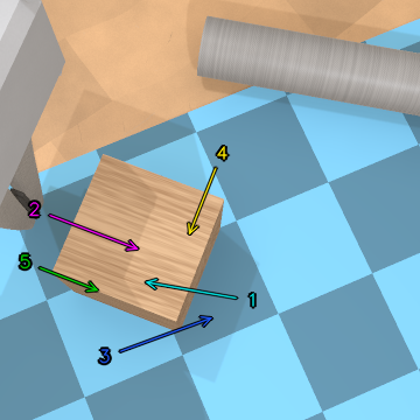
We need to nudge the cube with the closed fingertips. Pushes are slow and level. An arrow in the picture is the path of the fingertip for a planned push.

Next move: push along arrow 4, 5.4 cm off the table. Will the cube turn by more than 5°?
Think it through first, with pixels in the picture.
The push goes from (215, 168) to (189, 233).
In the picture, it goes mostly down.
The center of mass is at (143, 249). Projected to the push's height, it's at (140, 240).
The push's line passes right of the center of mass.
Pushing down, right of the center of mass, turns it clockwise.
Answer: Yes
